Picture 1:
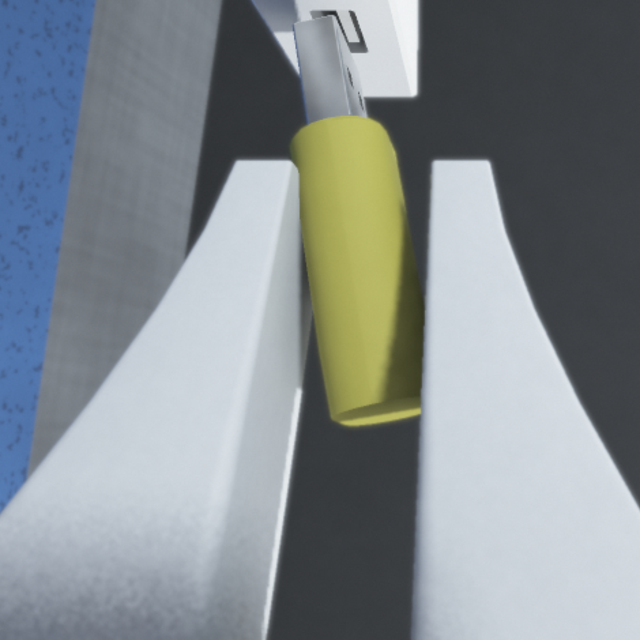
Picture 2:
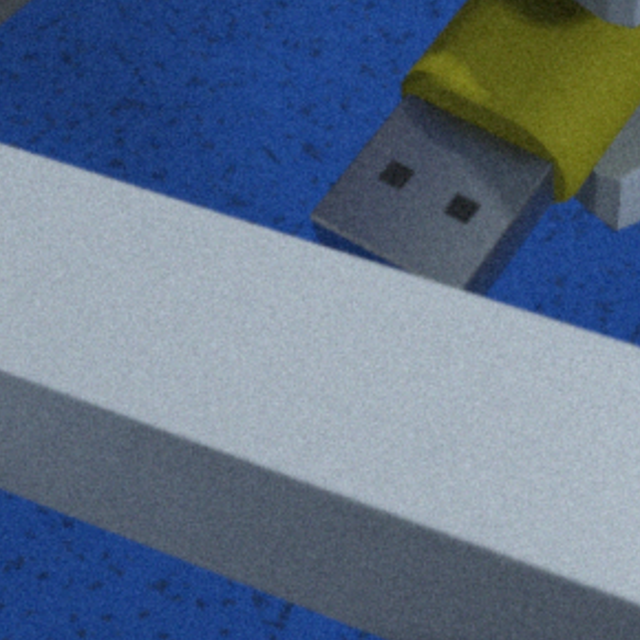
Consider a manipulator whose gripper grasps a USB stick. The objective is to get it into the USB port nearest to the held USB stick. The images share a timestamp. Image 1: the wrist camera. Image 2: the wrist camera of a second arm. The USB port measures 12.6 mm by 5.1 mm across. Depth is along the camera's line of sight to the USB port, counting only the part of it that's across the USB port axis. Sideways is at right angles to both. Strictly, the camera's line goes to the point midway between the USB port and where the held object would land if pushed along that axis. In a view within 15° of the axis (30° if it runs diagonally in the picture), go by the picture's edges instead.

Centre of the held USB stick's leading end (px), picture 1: (327, 48)
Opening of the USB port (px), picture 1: (340, 33)
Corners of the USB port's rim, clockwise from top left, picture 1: (308, 10), (354, 10), (369, 53), (329, 53)
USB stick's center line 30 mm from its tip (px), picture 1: (371, 313)
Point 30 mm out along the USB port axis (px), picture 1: (334, 285)
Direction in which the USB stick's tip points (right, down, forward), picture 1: [-0.20, -0.93, 0.31]
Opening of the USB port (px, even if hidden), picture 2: (252, 289)
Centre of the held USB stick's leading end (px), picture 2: (385, 272)
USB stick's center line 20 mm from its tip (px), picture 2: (543, 65)
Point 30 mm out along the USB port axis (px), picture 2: (444, 28)
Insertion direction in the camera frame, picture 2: [-0.39, 0.75, -0.53]
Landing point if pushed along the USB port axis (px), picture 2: (351, 323)
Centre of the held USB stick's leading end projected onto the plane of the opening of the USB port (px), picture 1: (328, 6)
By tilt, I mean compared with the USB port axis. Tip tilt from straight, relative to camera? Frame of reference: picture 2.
15.0° away from the camera.
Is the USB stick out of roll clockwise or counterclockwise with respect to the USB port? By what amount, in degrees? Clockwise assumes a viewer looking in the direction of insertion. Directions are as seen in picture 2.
Counterclockwise, 3.3°
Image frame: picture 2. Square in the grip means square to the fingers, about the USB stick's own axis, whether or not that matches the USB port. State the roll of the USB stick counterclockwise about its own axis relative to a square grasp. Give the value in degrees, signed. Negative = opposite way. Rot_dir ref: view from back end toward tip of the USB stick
4.3
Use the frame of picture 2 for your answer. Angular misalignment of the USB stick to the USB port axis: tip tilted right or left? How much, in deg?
Left, 3.0°
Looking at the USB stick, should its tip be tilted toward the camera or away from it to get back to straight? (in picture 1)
toward
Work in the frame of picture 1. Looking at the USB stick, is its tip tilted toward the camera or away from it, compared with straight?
away
